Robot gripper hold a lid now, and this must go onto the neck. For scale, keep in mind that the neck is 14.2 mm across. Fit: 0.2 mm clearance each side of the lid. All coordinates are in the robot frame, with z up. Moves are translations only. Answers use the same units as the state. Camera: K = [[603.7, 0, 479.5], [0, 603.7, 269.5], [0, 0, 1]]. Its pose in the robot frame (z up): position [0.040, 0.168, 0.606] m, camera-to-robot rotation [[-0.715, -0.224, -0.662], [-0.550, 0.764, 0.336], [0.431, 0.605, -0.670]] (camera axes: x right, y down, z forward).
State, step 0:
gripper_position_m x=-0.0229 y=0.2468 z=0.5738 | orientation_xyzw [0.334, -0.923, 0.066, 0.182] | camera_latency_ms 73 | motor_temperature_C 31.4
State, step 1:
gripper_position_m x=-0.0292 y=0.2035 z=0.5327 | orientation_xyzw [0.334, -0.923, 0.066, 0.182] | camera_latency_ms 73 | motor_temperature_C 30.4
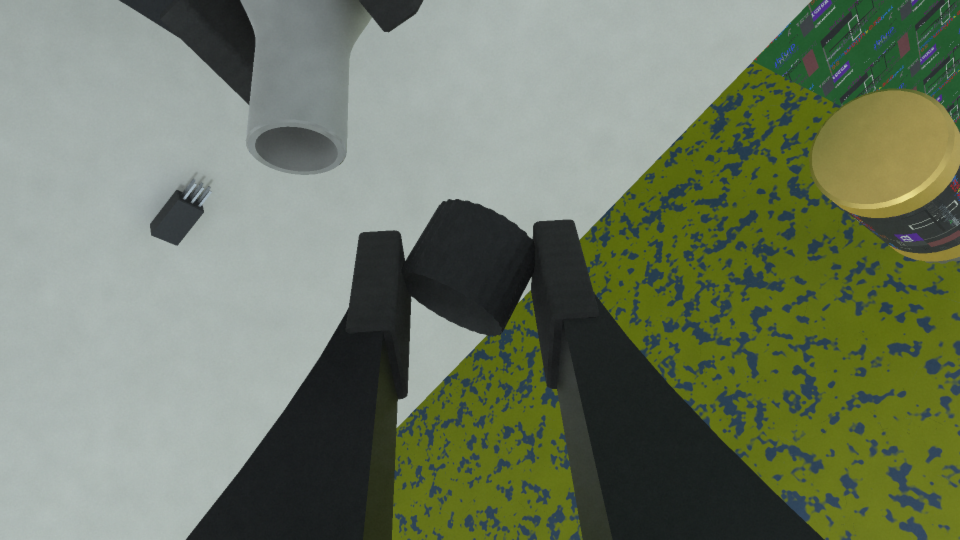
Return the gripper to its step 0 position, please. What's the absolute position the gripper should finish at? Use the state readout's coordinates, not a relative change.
x=-0.0229 y=0.2468 z=0.5738
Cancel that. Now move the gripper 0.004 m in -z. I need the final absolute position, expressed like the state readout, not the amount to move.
x=-0.0292 y=0.2035 z=0.5287
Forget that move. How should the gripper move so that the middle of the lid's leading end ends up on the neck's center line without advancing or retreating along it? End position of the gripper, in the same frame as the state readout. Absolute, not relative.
x=0.0055 y=0.2073 z=0.5302
